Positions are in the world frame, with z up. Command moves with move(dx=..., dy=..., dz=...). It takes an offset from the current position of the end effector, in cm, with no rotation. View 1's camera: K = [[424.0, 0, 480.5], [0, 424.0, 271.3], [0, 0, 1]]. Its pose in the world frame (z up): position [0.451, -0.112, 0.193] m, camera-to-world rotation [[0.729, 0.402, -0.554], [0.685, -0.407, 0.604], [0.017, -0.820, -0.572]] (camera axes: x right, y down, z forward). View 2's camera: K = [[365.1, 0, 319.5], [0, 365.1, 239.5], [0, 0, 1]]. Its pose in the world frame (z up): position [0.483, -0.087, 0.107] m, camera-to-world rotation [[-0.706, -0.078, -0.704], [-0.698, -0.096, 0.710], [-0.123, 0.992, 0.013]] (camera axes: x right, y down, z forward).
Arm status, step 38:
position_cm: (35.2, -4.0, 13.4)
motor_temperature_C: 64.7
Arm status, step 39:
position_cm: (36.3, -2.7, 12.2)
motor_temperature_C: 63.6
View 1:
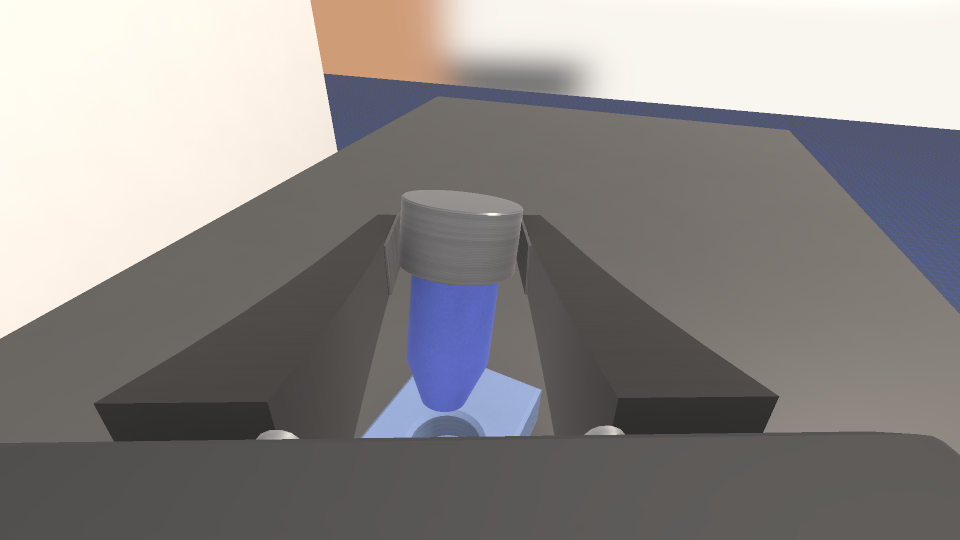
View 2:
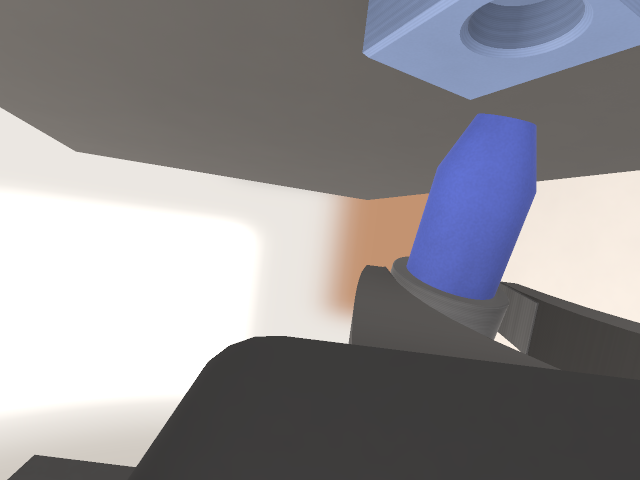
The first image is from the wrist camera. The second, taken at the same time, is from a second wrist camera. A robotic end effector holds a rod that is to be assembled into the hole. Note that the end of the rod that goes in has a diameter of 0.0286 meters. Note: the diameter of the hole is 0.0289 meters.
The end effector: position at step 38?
(35.2, -4.0, 13.4)

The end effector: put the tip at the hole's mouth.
move(dx=0.1, dy=-0.2, dz=-2.5)
